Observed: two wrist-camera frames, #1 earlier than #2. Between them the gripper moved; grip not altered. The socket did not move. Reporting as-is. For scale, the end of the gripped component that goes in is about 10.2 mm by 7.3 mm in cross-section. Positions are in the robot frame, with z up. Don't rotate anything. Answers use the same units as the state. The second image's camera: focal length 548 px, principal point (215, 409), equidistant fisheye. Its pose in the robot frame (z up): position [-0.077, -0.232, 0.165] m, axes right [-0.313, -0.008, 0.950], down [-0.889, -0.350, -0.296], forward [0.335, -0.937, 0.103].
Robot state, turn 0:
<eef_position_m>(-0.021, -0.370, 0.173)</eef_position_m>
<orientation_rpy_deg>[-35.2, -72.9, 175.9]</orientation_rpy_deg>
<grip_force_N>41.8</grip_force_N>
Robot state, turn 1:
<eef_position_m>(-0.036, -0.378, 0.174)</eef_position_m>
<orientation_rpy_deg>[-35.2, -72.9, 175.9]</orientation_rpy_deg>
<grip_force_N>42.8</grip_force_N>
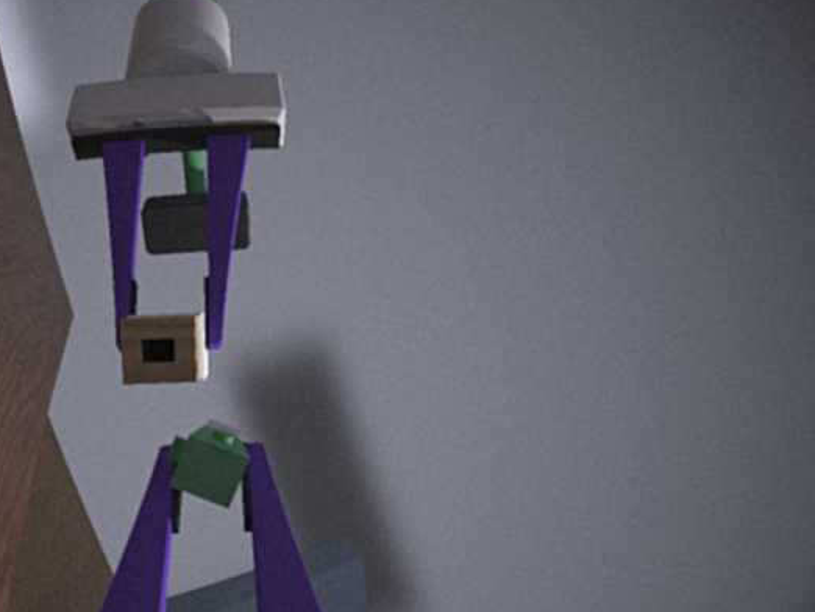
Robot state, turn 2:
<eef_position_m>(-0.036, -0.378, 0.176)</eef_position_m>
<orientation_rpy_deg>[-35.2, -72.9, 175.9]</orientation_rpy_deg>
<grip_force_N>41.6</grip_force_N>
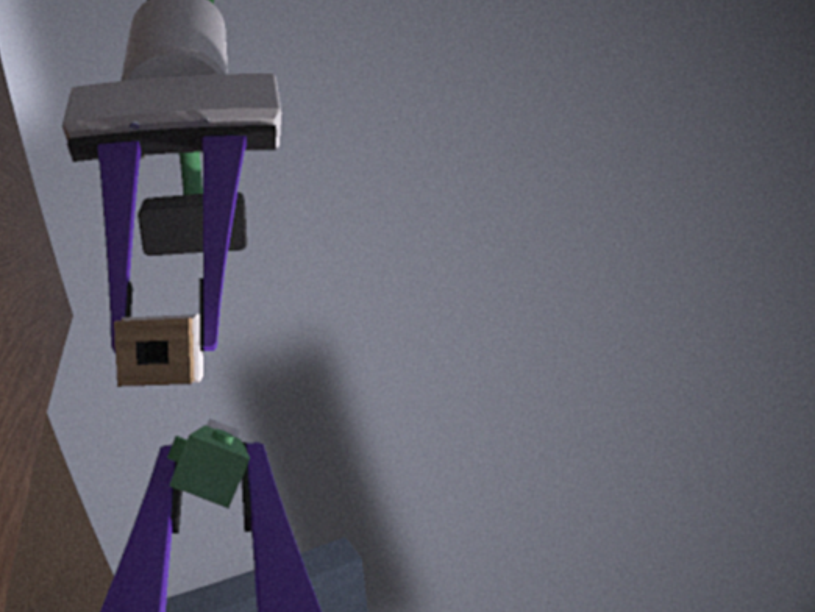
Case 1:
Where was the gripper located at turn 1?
(-0.036, -0.378, 0.174)
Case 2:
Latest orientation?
[-35.2, -72.9, 175.9]
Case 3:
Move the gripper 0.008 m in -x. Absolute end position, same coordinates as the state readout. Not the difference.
(-0.044, -0.378, 0.176)
